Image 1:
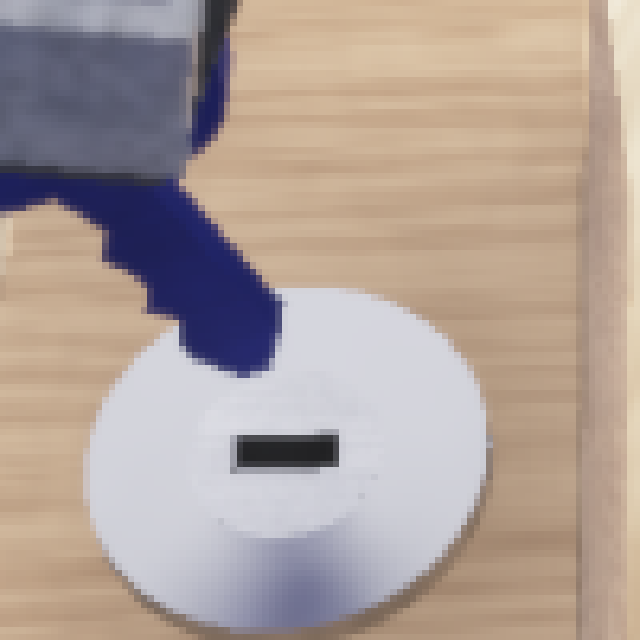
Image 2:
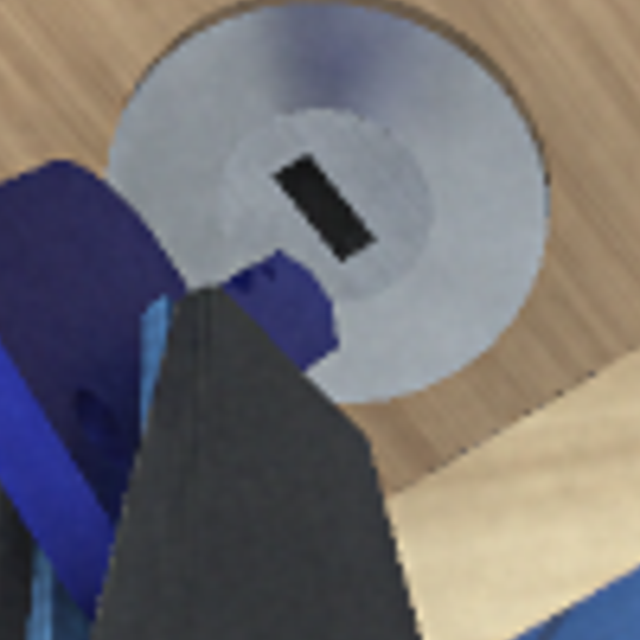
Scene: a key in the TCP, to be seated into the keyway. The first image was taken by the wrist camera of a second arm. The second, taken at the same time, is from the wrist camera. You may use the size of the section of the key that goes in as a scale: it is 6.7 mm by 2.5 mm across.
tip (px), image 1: (257, 358)
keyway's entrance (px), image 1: (286, 452)
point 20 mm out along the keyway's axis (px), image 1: (231, 274)
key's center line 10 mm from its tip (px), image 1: (175, 266)
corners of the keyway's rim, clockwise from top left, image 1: (235, 437), (340, 433), (338, 468), (232, 472)
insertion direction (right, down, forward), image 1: [0.07, 0.56, 0.82]
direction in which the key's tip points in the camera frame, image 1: [0.40, 0.55, 0.73]
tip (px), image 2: (303, 297)
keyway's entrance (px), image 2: (324, 207)
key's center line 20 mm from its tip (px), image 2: (198, 364)
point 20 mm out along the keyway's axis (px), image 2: (287, 372)
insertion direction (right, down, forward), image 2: [0.11, -0.36, 0.93]
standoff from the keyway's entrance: 11.1 mm
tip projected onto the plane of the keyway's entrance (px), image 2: (323, 209)
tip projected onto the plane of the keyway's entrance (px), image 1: (287, 453)
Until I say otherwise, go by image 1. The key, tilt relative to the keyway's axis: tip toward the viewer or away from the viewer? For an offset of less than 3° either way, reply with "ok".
toward
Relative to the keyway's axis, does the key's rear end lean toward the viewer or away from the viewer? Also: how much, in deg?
8° away
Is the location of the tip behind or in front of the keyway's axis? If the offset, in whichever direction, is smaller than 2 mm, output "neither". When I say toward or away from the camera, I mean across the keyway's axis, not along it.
neither
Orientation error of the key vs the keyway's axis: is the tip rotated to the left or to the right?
right
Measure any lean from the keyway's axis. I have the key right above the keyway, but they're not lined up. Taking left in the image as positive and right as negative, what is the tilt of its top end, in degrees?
18°
